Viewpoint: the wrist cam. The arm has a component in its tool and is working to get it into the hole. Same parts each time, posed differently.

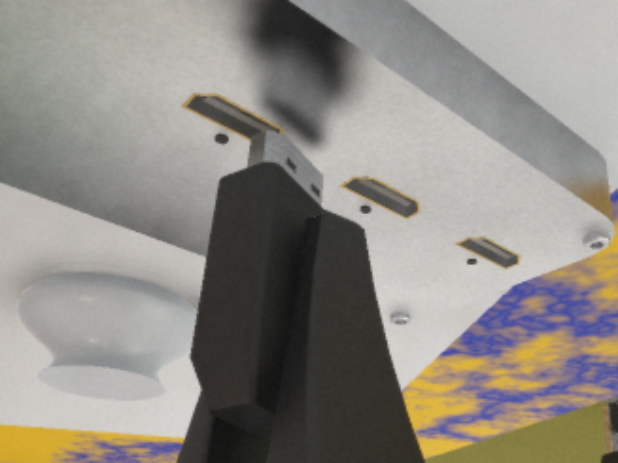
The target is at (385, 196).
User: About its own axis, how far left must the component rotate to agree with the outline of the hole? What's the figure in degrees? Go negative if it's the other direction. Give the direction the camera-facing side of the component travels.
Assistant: 19.9
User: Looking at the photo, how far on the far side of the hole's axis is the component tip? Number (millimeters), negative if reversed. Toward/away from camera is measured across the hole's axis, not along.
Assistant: -13
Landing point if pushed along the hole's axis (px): (294, 142)
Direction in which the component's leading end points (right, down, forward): [0.01, -0.88, 0.47]

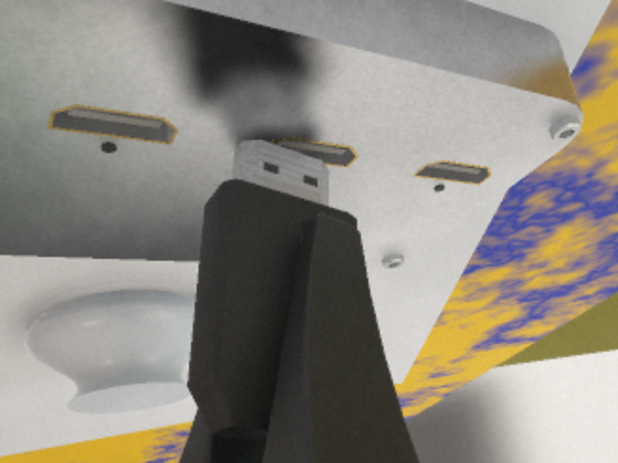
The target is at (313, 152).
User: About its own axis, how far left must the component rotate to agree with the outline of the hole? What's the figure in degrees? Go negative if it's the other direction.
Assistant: 1.2
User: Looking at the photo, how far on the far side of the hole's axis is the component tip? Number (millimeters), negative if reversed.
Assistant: -3
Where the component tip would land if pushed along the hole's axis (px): (284, 147)
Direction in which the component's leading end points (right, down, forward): [-0.02, -0.93, 0.36]

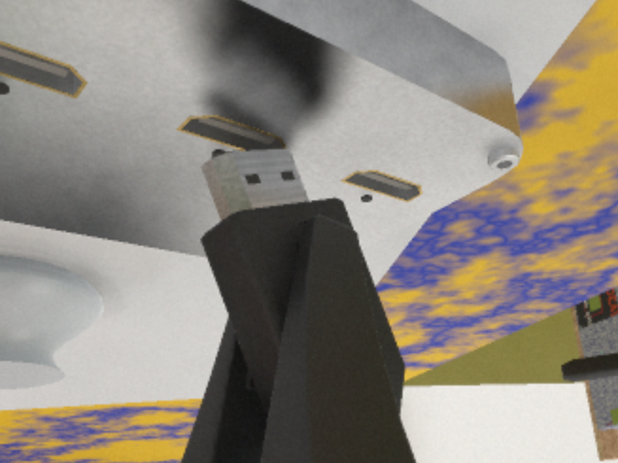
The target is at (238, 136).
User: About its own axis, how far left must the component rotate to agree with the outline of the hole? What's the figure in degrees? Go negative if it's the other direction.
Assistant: 0.0
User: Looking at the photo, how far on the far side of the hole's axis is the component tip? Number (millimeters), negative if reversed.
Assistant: 1
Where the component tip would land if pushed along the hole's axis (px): (250, 140)
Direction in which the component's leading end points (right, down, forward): [-0.35, -0.94, 0.02]

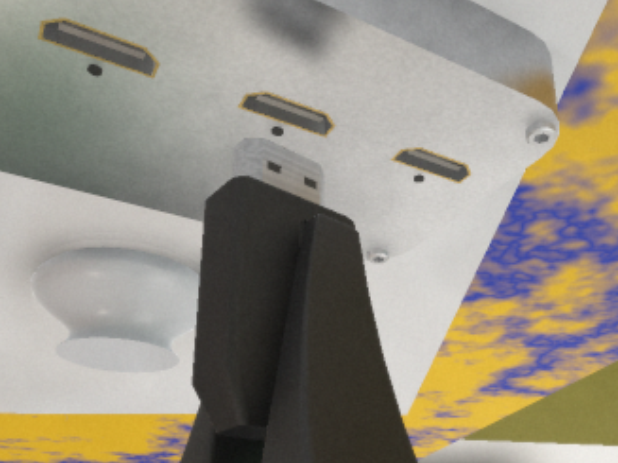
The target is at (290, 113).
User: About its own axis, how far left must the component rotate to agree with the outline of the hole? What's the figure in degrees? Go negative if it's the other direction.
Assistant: 10.9
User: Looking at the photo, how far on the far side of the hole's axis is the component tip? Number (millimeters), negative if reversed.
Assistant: -5
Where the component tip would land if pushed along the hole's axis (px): (287, 93)
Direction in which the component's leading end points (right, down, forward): [-0.04, -0.93, 0.37]

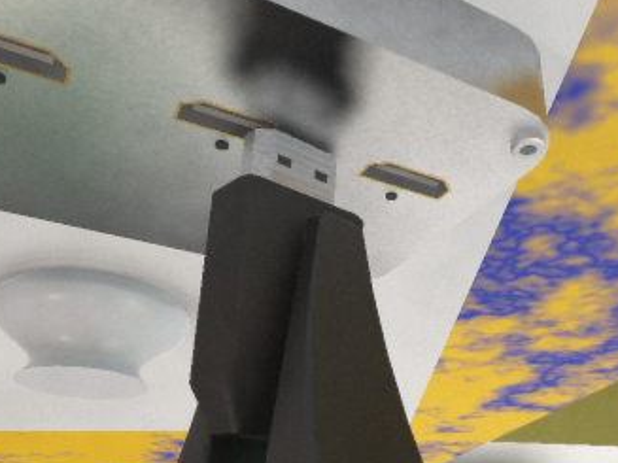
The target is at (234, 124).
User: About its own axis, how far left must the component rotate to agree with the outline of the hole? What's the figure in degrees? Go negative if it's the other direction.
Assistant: 12.0
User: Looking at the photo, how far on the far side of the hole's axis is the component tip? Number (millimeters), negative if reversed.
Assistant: 3
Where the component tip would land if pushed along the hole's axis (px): (296, 143)
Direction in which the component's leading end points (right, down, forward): [0.04, -0.97, 0.25]

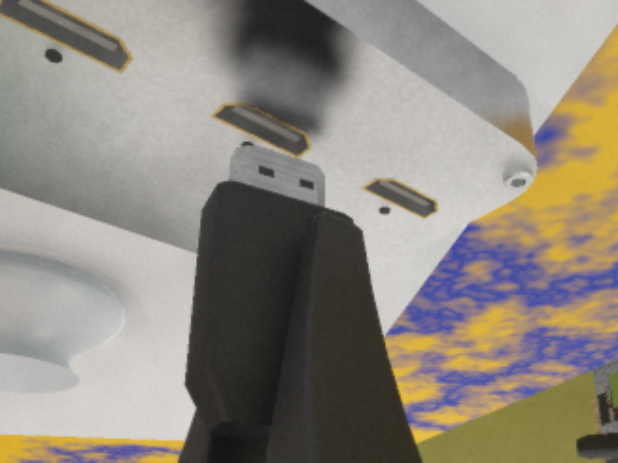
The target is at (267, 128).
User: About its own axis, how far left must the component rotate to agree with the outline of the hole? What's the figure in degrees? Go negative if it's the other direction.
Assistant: -11.6
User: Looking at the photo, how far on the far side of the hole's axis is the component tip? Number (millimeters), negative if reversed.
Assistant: 2
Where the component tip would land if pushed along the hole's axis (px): (282, 139)
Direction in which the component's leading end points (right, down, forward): [-0.04, -0.91, 0.42]

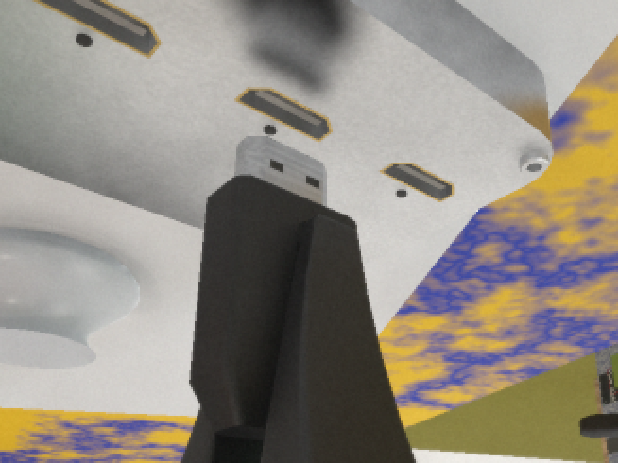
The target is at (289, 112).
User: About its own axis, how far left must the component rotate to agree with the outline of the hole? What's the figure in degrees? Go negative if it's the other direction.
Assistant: 0.0
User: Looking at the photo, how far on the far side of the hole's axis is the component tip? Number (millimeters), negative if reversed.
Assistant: 0
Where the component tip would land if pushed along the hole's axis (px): (289, 112)
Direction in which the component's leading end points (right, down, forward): [-0.02, -0.93, 0.36]

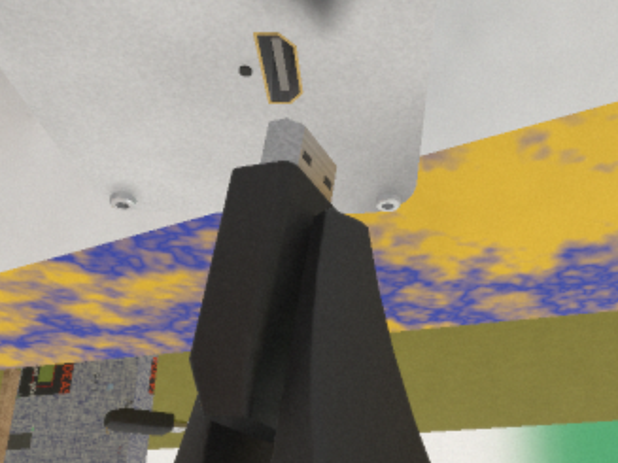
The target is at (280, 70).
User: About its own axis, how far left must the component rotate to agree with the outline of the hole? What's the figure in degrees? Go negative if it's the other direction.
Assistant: -23.6
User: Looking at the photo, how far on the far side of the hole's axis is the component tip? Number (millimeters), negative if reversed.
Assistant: -1
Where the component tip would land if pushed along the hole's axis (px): (311, 69)
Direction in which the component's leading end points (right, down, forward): [0.11, -0.93, 0.35]
